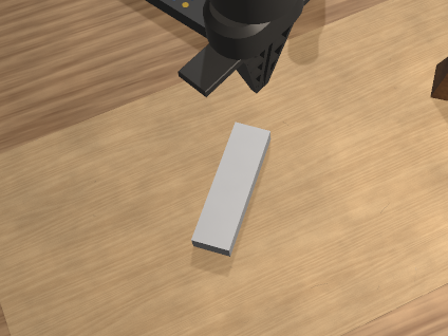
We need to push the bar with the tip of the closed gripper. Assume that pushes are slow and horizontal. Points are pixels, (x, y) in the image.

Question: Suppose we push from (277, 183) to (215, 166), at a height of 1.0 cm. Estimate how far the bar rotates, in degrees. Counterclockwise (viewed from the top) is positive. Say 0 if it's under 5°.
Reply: 37

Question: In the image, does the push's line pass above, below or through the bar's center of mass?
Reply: Above it

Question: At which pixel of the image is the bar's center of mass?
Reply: (232, 187)
